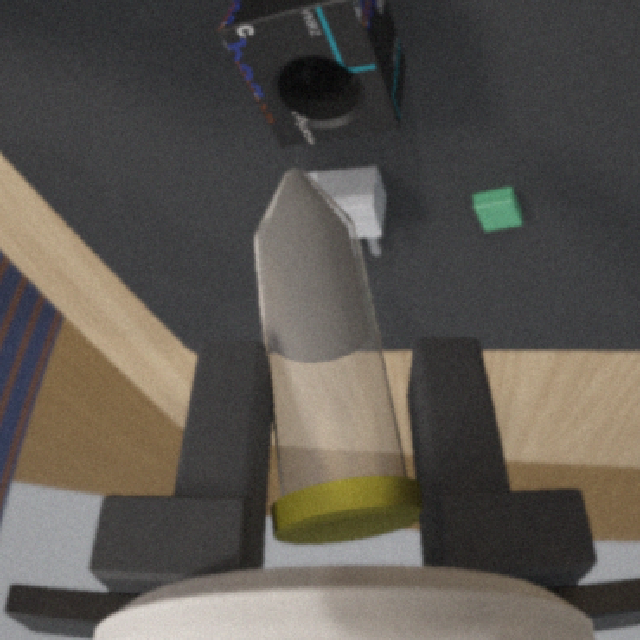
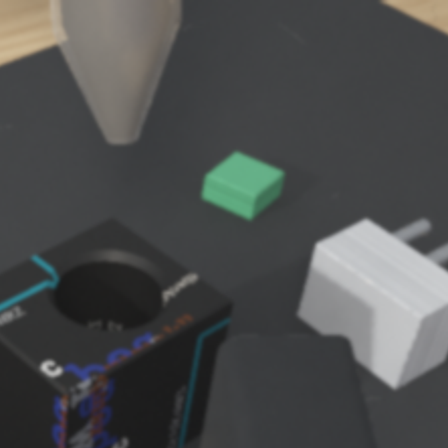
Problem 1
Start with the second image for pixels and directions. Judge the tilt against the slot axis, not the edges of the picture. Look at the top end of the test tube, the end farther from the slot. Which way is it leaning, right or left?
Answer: Left
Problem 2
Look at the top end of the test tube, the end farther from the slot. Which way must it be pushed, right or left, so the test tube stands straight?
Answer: Right
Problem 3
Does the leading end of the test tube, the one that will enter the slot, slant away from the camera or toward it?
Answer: toward
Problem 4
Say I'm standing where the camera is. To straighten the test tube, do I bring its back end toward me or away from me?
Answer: Toward
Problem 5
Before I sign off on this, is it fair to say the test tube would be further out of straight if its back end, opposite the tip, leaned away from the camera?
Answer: Yes
